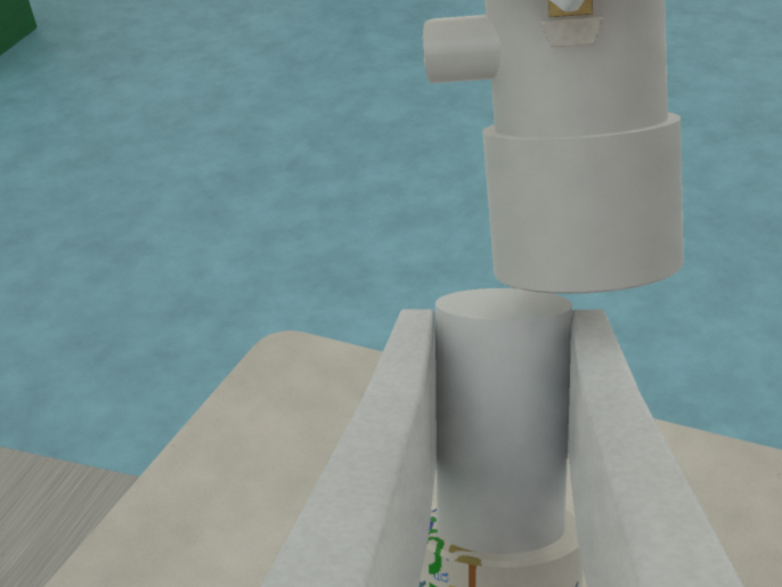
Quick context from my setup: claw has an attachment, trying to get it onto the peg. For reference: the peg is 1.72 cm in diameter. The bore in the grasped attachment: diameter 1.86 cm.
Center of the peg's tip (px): [503, 303]
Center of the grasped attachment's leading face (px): [588, 268]
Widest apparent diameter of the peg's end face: 136 px
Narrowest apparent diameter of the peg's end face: 32 px
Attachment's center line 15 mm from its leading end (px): [581, 144]
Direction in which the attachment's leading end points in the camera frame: [0.08, 0.93, 0.35]
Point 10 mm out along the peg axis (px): [505, 224]
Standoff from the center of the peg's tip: 5.1 mm
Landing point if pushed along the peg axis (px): [586, 309]
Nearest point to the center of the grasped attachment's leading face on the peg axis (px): [504, 263]
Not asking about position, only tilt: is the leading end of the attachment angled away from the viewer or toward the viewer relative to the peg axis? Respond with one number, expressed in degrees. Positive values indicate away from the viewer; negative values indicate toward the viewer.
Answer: 3
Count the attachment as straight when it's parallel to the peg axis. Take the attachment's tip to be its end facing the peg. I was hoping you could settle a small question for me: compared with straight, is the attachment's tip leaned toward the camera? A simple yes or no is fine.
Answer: No
